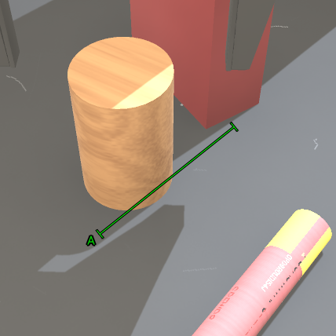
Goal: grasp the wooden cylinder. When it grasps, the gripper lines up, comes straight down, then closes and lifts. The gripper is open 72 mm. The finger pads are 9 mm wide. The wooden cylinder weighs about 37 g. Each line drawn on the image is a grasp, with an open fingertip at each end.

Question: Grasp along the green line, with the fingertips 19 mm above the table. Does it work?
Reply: No
